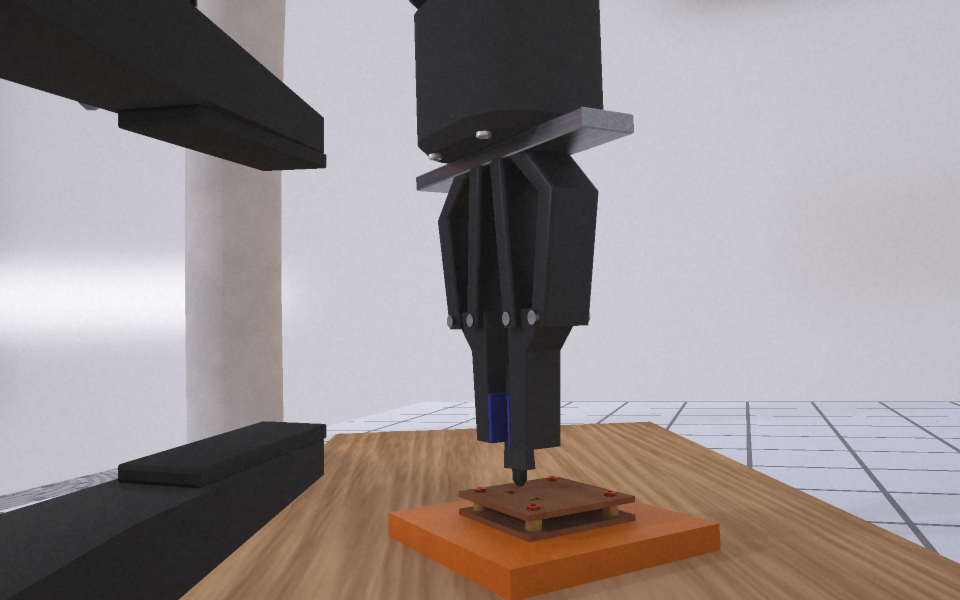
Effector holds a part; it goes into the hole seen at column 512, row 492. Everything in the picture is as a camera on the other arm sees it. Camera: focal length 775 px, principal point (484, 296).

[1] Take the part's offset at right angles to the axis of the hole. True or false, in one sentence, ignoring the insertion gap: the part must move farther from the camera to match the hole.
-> False, it must not move farther from the camera.

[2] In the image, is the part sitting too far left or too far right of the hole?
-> Right

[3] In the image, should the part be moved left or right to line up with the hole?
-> Left

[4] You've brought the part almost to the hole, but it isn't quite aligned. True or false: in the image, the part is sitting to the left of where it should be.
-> False
